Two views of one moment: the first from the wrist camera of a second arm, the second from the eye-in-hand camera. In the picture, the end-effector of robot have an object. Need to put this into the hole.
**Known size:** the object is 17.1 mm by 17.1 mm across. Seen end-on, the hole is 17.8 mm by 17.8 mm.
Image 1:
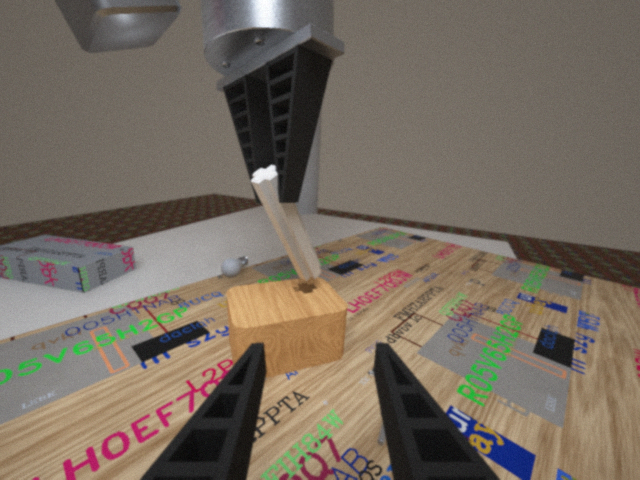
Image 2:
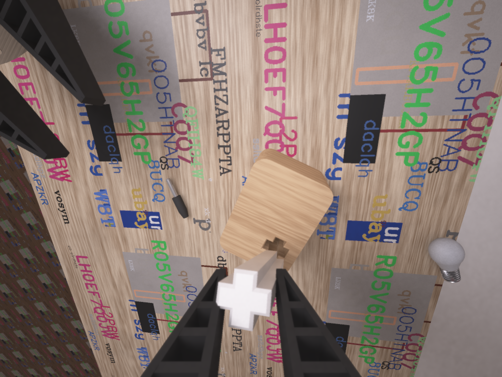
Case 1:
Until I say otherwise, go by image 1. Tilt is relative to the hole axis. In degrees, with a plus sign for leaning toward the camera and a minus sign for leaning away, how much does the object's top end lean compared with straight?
+24°
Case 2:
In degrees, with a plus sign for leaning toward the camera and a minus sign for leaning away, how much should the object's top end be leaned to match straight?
-24°
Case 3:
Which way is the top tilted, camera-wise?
Toward the camera.
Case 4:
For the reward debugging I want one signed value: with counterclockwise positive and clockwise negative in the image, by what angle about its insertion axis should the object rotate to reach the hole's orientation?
-23°
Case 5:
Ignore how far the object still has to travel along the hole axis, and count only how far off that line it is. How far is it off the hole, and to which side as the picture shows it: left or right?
4 mm to the right
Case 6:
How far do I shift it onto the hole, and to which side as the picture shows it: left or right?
4 mm to the left
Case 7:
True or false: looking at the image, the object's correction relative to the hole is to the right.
False
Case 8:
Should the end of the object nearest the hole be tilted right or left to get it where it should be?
left
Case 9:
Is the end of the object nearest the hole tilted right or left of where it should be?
right
